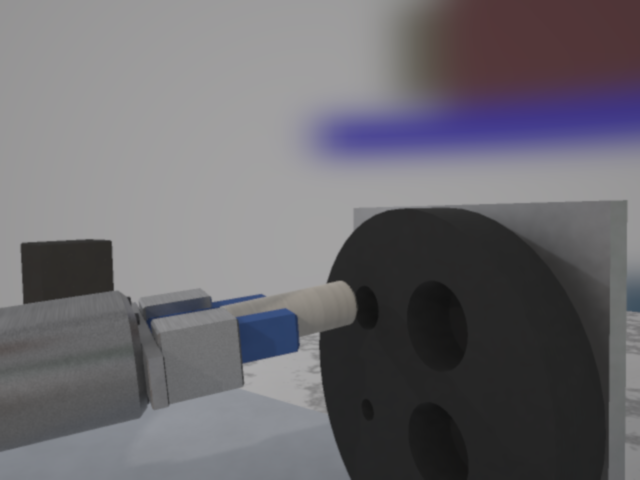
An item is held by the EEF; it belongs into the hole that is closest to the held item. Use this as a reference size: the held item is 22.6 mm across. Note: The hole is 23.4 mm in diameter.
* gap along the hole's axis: 11.2 mm
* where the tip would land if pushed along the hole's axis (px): (365, 299)
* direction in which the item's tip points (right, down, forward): [0.86, -0.15, 0.48]
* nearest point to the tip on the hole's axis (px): (347, 310)
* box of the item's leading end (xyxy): [337, 284, 357, 319]
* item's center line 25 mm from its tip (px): (304, 312)
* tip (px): (347, 301)
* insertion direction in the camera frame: [0.88, -0.04, 0.48]
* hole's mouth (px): (365, 307)
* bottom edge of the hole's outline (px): (368, 330)
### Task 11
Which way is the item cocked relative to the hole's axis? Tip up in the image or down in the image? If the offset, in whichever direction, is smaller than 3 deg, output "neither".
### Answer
up
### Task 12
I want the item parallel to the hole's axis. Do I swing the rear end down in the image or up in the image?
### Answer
up
